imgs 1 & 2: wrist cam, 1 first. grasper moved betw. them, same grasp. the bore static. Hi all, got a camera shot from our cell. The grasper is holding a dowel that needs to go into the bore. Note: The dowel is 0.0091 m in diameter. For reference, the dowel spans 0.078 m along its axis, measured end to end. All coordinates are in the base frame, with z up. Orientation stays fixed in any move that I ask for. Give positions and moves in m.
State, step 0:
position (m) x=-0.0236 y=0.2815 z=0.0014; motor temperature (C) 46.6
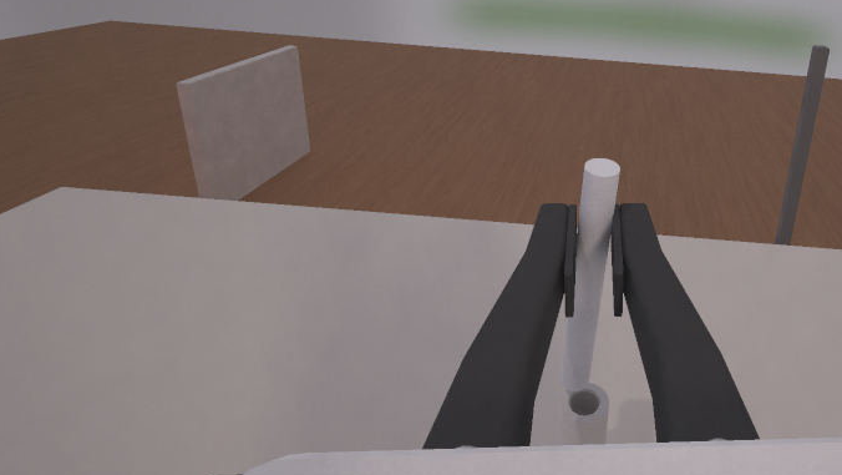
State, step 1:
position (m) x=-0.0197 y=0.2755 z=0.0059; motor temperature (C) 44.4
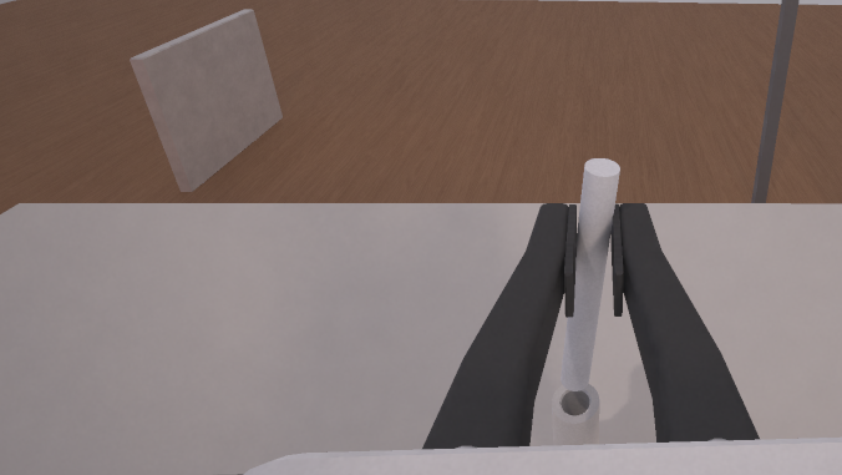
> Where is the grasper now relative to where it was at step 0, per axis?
x=0.0039 y=-0.0060 z=0.0045
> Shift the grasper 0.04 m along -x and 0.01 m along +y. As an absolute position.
x=-0.0597 y=0.2855 z=0.0059
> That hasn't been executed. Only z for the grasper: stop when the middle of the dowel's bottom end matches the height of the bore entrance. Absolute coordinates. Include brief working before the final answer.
Now at x=-0.0197 y=0.2755 z=0.0059
Move by x=0.0000 y=0.0000 z=-0.0107
x: -0.0197 + 0.0000 = -0.0197
y: 0.2755 + 0.0000 = 0.2755
z: 0.0059 - 0.0107 = -0.0048
Final answer: x=-0.0197 y=0.2755 z=-0.0048
